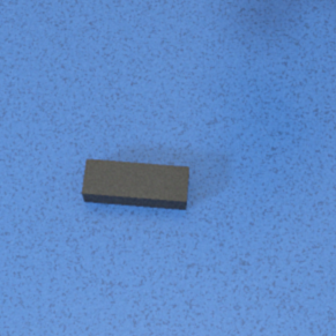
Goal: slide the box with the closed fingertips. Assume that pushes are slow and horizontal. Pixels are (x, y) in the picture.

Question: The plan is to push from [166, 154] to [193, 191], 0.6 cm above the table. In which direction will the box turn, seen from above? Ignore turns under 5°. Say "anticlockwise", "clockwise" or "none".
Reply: clockwise

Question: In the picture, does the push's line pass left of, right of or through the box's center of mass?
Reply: Right of it

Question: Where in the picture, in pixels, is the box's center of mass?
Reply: [136, 184]
